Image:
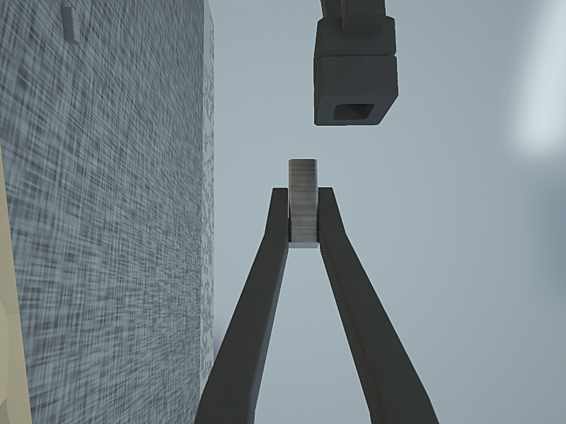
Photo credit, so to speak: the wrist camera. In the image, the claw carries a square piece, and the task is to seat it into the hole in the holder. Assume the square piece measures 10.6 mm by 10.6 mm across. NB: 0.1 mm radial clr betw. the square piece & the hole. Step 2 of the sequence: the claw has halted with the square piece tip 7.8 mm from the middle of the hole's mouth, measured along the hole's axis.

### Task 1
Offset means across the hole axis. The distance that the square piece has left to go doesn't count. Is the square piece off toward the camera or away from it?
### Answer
away

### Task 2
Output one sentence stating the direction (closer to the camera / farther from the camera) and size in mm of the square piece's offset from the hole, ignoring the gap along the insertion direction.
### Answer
The square piece is 28.2 mm farther from the camera.

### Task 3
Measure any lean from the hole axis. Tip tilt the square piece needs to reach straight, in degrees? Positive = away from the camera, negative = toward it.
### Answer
-10.4°

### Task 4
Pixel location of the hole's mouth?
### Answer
(352, 112)

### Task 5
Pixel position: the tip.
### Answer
(302, 165)

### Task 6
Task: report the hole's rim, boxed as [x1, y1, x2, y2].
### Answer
[331, 103, 375, 119]

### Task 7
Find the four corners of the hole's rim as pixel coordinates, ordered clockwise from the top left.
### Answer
(336, 104), (375, 103), (366, 119), (331, 119)

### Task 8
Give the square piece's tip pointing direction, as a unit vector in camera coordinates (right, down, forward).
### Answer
[0.01, -0.95, 0.30]

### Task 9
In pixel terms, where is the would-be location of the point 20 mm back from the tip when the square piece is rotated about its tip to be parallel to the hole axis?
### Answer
(303, 217)

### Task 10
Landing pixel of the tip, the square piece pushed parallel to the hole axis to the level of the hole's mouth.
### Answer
(302, 145)

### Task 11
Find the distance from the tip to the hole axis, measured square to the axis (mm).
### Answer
32.8
